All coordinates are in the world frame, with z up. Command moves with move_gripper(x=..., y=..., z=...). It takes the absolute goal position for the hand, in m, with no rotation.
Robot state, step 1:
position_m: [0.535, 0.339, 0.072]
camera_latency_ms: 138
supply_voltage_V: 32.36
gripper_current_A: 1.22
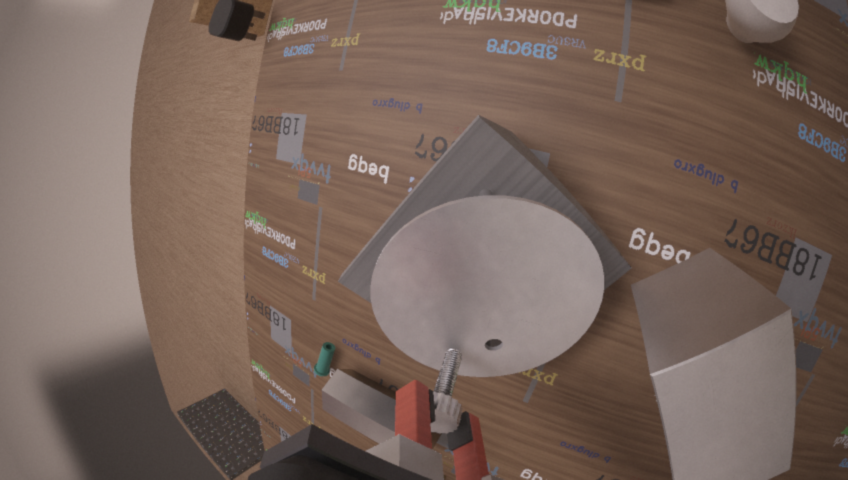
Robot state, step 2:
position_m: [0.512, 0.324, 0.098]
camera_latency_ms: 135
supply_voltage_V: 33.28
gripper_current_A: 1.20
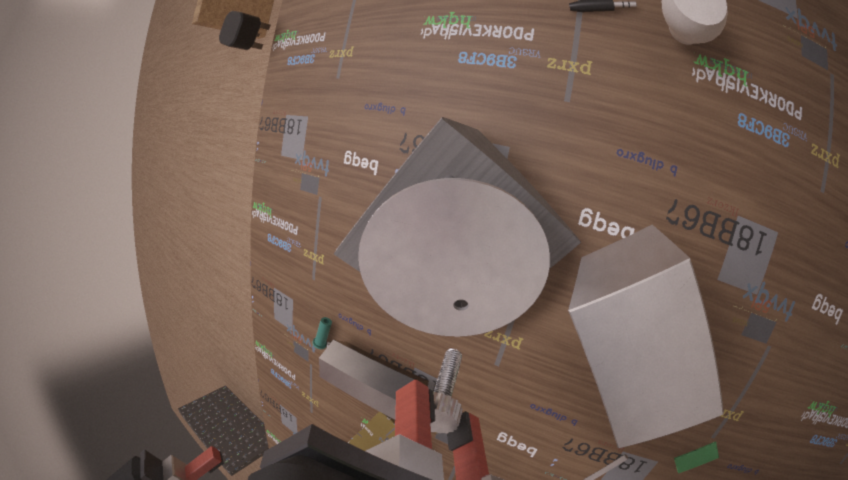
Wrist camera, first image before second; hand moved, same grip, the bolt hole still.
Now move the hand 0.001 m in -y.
move_gripper(x=0.512, y=0.323, z=0.098)
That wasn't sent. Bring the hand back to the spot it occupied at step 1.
move_gripper(x=0.535, y=0.339, z=0.072)
